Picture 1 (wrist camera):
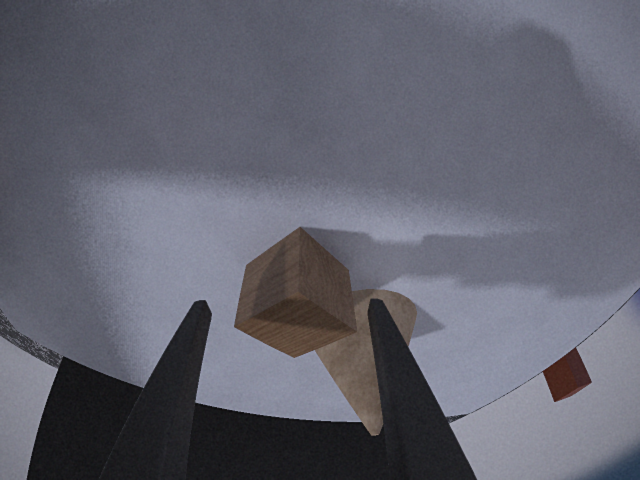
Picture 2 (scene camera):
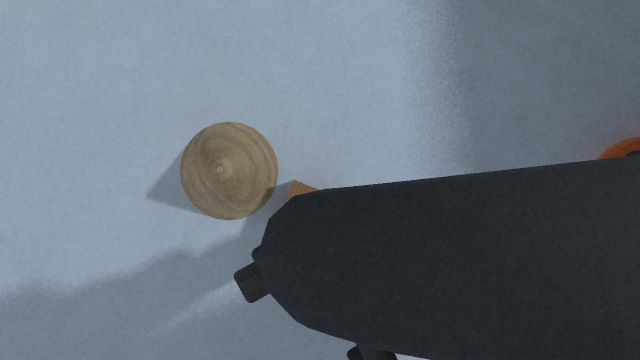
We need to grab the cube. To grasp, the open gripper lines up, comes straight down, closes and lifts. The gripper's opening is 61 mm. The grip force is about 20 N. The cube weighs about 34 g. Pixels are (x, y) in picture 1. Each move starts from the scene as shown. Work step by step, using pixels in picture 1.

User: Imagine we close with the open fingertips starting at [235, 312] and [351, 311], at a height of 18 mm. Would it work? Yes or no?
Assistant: Way in: clear.
The fingers overlap it by 20 mm from their tips.
They meet a corner or a slope.
That's too steep for friction to hold.
Answer: No

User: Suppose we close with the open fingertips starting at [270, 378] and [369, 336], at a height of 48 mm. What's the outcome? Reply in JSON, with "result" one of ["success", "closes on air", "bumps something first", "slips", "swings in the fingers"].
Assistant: Way in: clear.
Between the pads: nothing. They close 9 mm short of it.
Answer: {"result": "closes on air"}

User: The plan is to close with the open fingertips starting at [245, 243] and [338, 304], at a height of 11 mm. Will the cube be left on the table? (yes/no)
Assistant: Way in: clear.
The fingers overlap it by 27 mm from their tips.
Width at the pads: 38 mm
Once gripped, the pads press on it head-on.
Weight: about 34 g
Center of mass: [296, 296], 3 mm horizontally from the middle of where it's gripped
The pads can hold that.
Answer: no

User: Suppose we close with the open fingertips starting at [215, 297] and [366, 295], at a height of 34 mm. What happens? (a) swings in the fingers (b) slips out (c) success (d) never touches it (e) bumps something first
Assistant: Way in: clear.
The fingers overlap it by 5 mm from their tips.
They meet a corner or a slope.
That's too steep for friction to hold.
Answer: b

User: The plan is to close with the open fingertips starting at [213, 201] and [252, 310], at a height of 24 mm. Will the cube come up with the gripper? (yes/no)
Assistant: Way in: a finger hits the cube at [259, 337].
Answer: no

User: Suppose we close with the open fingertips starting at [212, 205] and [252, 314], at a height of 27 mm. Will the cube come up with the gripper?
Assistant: Way in: a finger hits the cube at [260, 336].
Answer: No
